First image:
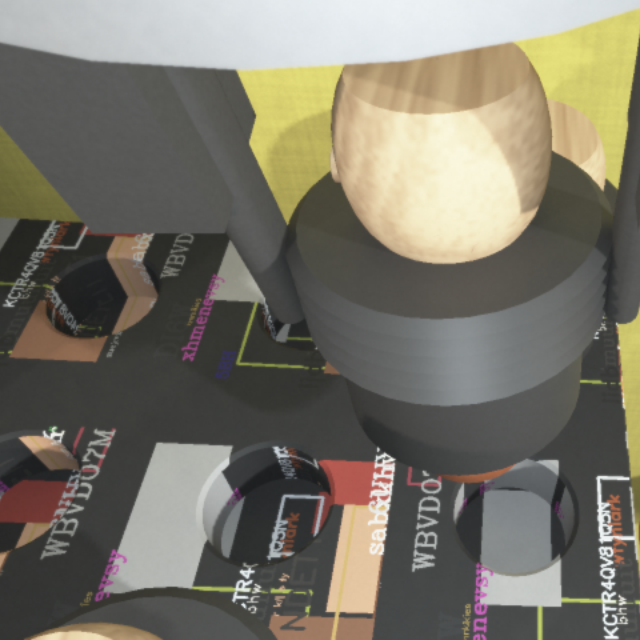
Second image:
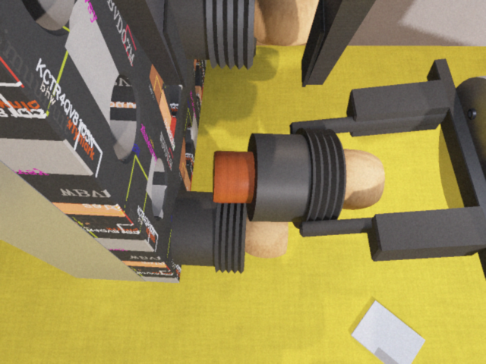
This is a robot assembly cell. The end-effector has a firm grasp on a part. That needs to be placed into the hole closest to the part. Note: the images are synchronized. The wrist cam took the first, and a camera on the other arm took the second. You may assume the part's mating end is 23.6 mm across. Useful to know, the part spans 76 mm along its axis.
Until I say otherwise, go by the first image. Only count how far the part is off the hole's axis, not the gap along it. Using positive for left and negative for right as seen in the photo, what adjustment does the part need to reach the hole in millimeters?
-10.4 mm

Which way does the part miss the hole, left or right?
left

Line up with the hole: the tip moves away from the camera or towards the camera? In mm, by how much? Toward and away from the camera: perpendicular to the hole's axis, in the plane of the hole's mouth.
5.8 mm towards

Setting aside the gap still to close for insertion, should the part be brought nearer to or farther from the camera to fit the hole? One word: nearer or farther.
nearer

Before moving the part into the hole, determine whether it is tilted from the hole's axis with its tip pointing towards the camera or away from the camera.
towards

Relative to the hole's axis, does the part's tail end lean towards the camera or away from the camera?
away
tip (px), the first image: (472, 432)
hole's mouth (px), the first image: (514, 510)
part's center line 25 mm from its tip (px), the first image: (463, 347)
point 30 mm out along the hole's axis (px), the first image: (526, 444)
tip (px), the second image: (213, 176)
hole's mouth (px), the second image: (160, 188)
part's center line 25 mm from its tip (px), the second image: (267, 177)
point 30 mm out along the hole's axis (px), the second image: (230, 191)
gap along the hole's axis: 21.6 mm
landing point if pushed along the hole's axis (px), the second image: (166, 174)
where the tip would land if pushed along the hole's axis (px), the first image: (469, 480)
